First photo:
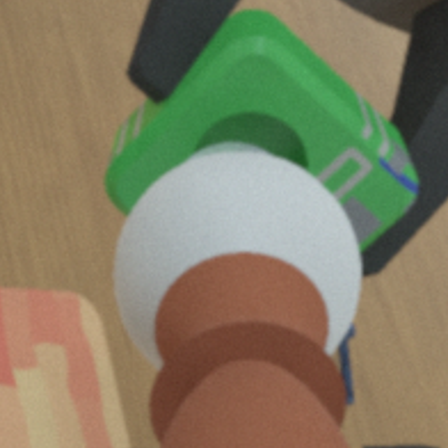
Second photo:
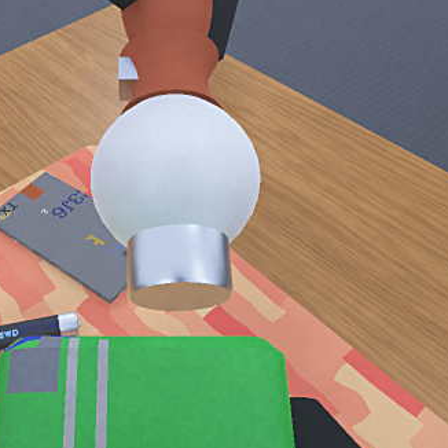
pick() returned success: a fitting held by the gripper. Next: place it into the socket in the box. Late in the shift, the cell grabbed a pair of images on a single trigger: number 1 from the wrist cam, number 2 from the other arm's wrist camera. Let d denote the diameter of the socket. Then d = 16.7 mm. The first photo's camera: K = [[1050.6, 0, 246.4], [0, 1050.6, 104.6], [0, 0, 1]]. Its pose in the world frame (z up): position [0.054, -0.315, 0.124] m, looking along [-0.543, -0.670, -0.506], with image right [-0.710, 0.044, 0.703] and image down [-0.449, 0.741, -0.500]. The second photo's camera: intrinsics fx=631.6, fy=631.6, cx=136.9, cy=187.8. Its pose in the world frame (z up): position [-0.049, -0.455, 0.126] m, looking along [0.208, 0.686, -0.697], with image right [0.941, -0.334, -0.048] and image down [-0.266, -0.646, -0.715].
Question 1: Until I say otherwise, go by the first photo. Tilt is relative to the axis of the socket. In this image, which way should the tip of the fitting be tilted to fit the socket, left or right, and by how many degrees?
Right, 2 degrees

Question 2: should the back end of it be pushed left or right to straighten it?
left

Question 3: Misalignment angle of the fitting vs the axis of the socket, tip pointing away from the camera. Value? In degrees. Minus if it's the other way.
0
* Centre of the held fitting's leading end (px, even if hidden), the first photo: x=231, y=196
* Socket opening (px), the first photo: x=250, y=166
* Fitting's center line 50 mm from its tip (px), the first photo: x=250, y=437
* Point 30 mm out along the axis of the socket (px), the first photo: x=255, y=272
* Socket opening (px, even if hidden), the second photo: x=169, y=360
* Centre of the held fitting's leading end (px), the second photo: x=180, y=297
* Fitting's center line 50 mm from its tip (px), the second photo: x=168, y=41
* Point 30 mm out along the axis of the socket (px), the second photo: x=165, y=178
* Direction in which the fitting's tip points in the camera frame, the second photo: [0.02, 0.90, -0.44]
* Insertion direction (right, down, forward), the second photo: [0.00, 0.88, -0.47]
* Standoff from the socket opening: 10 mm
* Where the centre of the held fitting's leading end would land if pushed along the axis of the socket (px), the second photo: x=182, y=363
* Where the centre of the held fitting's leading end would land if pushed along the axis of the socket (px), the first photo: x=230, y=165

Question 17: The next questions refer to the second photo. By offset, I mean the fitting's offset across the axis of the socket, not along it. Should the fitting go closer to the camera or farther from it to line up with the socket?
Closer

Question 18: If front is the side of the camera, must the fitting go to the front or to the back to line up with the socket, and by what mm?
To the front, 2 mm.

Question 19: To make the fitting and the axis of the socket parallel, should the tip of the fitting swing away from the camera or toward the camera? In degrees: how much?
Toward, 1°

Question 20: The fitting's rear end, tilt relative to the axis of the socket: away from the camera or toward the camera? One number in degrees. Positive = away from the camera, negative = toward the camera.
-1
